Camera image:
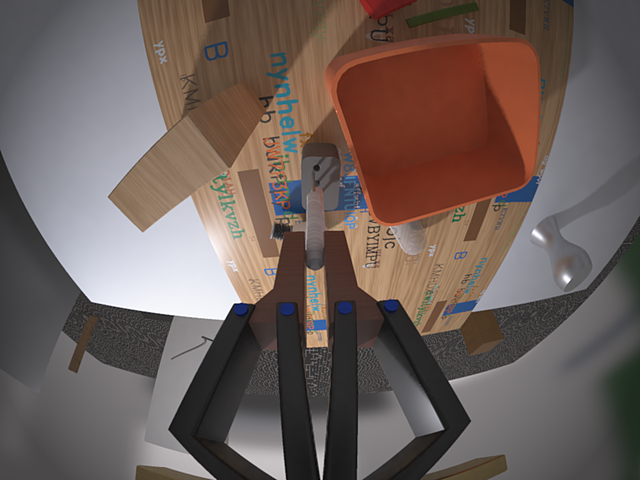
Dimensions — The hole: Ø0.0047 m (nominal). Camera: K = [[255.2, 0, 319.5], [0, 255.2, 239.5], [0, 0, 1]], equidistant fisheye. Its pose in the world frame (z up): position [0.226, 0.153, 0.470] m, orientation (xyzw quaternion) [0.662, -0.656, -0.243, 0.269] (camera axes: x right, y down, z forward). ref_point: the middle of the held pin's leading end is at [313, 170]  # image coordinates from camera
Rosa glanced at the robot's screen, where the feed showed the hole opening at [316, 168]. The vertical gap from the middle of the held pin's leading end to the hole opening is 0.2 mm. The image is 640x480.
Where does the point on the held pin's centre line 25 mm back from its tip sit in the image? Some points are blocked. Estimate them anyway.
[313, 188]
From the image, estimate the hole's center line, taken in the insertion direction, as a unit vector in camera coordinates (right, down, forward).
[-0.03, -0.68, 0.74]
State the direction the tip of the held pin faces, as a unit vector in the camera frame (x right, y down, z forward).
[-0.03, -0.68, 0.74]
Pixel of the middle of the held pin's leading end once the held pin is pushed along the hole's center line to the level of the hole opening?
[313, 170]
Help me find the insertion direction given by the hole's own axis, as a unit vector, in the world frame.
[0.00, 0.00, -1.00]
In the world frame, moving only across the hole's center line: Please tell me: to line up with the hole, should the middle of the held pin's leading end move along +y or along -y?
-y
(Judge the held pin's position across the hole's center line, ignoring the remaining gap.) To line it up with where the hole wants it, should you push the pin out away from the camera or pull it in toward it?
Pull in
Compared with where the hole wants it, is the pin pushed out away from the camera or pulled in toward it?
Pushed out
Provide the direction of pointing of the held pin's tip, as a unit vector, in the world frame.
[0.00, 0.00, -1.00]
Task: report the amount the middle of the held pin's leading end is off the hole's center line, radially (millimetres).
3.3
